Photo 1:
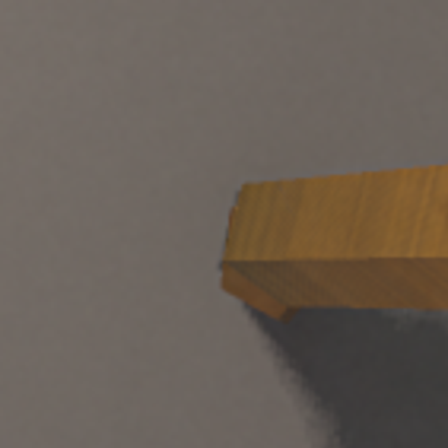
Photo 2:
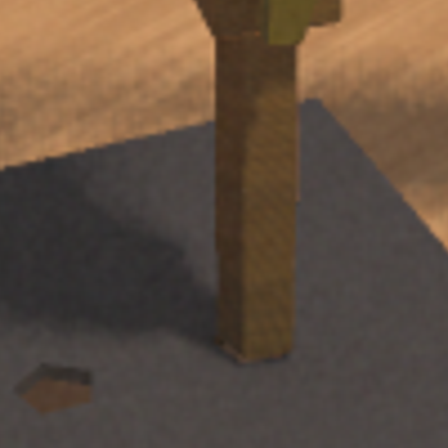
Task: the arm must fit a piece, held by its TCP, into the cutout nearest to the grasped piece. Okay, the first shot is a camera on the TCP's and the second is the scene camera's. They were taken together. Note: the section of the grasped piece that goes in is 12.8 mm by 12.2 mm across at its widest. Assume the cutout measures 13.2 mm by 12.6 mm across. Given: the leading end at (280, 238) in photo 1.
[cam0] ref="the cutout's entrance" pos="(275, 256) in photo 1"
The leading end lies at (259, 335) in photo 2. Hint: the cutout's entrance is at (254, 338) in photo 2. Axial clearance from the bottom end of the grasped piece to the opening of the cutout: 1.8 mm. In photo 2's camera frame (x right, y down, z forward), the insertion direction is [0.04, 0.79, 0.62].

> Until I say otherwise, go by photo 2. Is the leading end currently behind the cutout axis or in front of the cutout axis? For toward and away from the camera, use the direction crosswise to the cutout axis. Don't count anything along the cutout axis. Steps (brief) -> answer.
Photo 2: leading end at (259, 335), cutout at (254, 338)
Photo 1: leading end at (280, 238), cutout at (275, 256)
Let g be the gap along the axis, d the offset away from photo 2's camera, and s the offset to the right in photo 2
s ≈ 0.8 mm
In photo 2 it looks 0.5 mm out along the axis: 0.81 g + 0.59 d = 0.5
In photo 1 it looks -1.8 mm across the axis (down is positive): 0.97 d - 0.25 s = -1.8
Solving: g = 1.8 mm, d = -1.6 mm
Answer: in front
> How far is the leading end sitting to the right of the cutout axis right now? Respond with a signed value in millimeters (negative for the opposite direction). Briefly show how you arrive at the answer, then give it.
Leading end at (259, 335), cutout at (254, 338)
Gap along the axis ≈ 1.8 mm
Pushed straight in, it lands at (259, 344)
Its miss has a component of 4.9 px to the right
Scale that way ≈ 6.31 px/mm
Offset = 4.9 / 6.31 = 0.8 mm
Answer: 0.8
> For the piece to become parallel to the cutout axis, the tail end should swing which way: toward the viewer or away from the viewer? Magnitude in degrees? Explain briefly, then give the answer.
Leading end at (259, 335)
50 mm back along its center line: (260, 58)
If it were straight, that would be at (260, 58)
The difference has a component of 0.0 px toward the viewer
At about 3.45 px/mm, that's 0.0 / 3.45 = 0.0 mm
Its tail end leans asin(0.0 / 50) = 0° that way
Answer: 0°
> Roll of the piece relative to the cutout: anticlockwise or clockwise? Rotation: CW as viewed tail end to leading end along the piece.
clockwise
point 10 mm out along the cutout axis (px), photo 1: (320, 255)
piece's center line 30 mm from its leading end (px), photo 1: (430, 232)
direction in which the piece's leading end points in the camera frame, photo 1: [-0.51, -0.07, 0.86]
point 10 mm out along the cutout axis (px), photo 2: (254, 287)
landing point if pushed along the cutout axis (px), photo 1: (272, 238)
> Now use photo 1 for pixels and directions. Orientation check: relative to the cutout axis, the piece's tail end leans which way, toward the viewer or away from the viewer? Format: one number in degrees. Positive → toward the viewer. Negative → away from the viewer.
0
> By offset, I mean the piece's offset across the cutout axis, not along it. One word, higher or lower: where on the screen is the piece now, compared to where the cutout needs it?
higher
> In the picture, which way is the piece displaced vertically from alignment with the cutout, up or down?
Up
